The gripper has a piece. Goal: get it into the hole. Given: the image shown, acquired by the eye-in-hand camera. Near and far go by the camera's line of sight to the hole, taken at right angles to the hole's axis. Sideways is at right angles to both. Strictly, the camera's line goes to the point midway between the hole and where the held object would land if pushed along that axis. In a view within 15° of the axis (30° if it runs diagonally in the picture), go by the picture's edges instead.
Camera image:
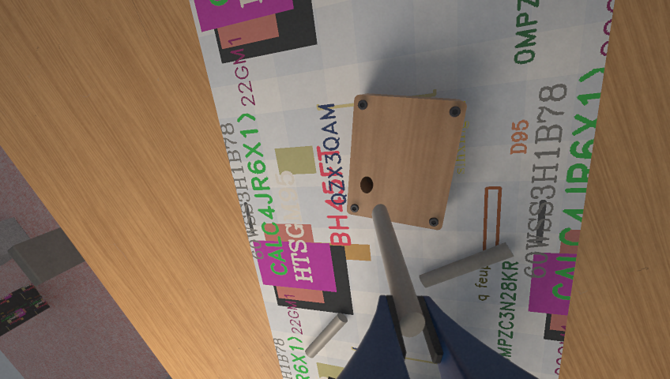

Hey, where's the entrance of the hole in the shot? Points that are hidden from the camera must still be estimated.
(366, 184)
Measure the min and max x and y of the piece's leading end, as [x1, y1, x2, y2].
[371, 203, 387, 222]
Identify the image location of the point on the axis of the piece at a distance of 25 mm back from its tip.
(388, 244)
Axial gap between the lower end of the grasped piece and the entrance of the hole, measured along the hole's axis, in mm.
41.7 mm
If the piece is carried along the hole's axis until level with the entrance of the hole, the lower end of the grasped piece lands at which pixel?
(390, 186)
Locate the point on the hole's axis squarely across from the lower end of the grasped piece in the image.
(350, 210)
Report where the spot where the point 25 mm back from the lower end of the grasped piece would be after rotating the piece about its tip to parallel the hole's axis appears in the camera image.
(369, 237)
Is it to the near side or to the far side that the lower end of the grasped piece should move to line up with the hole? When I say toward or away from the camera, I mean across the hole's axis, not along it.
far side
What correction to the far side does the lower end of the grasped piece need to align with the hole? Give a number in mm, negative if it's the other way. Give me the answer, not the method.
6.6
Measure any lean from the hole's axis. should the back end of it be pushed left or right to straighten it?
left
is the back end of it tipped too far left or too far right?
right
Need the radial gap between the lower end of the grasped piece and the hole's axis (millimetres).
15.2 mm
